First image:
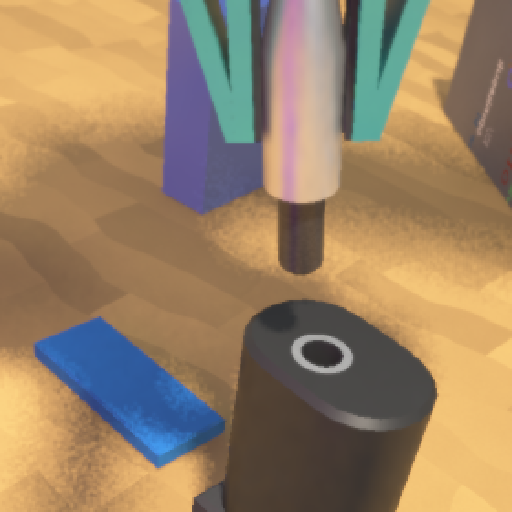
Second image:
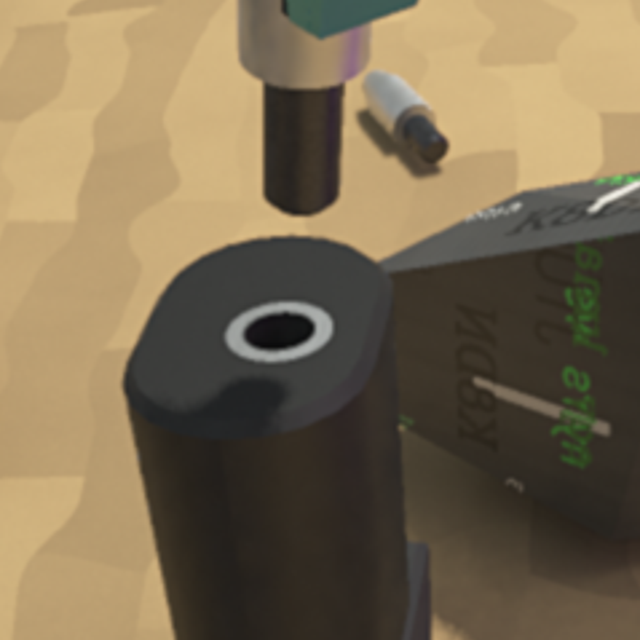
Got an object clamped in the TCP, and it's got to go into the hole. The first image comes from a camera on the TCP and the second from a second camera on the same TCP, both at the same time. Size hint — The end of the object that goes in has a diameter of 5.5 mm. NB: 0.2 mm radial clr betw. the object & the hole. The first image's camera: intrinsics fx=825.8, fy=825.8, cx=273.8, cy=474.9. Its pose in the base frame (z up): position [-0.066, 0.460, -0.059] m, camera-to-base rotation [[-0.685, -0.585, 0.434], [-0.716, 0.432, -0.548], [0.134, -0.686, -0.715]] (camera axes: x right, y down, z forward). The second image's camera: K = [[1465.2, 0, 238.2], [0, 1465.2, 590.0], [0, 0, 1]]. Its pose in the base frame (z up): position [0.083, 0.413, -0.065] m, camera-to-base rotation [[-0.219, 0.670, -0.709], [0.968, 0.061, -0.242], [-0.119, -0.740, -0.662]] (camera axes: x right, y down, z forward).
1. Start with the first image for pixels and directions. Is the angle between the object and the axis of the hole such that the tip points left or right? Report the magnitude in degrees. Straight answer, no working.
right, 8 degrees
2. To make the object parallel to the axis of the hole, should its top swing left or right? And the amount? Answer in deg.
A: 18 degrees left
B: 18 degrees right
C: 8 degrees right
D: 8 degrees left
C
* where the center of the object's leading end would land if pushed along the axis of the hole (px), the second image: (316,357)
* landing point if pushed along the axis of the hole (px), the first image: (285,349)
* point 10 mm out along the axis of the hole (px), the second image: (265,215)
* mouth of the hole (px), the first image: (322,353)
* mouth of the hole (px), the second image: (279,331)
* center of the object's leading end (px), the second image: (300,201)
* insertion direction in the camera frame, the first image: [-0.13, 0.69, 0.71]
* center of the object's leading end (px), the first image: (300,266)
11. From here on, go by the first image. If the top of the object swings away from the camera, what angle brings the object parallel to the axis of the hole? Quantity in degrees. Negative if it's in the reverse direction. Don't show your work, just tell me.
3
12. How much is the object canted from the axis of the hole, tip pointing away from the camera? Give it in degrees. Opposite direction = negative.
3
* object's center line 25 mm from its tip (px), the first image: (303,53)
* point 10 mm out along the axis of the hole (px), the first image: (335,290)
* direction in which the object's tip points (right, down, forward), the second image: [0.01, 0.67, 0.74]
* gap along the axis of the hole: 0.0129 m
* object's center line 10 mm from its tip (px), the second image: (303,69)
